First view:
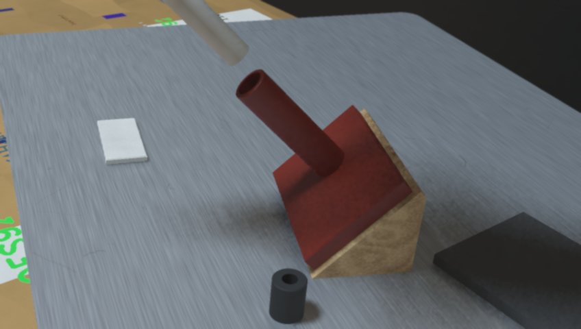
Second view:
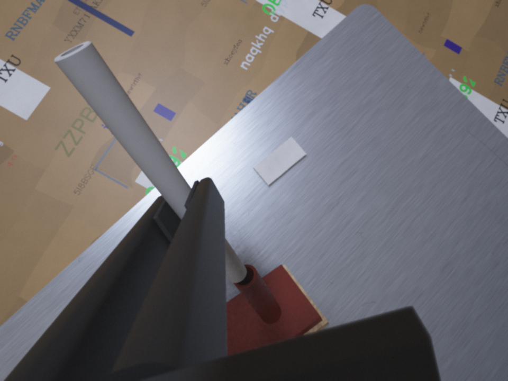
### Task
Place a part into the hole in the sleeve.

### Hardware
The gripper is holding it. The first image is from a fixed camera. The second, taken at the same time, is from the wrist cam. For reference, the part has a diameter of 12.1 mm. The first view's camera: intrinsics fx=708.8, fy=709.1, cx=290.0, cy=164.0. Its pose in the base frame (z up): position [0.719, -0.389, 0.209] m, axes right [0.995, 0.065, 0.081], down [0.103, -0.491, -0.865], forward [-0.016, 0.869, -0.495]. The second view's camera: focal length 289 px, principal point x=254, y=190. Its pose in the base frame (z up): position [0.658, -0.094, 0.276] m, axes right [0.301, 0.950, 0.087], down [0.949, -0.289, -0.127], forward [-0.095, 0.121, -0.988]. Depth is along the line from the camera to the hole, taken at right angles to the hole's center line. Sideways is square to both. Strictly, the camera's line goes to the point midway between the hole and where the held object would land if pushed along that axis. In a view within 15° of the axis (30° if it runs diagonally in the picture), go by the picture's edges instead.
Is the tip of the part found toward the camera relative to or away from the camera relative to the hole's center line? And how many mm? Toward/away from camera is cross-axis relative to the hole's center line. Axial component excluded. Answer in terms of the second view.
toward, 5.6 mm
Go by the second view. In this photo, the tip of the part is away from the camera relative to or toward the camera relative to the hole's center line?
toward
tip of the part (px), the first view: x=238, y=55
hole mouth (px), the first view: x=249, y=83
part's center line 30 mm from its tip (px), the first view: x=190, y=7
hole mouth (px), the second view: x=244, y=275
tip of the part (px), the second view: x=237, y=273
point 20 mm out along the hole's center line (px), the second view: x=233, y=259
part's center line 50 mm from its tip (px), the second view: x=200, y=224
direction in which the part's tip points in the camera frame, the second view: [0.32, 0.68, 0.66]
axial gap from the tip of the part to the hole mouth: 14.1 mm
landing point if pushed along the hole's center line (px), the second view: x=245, y=284
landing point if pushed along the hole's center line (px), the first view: x=259, y=76
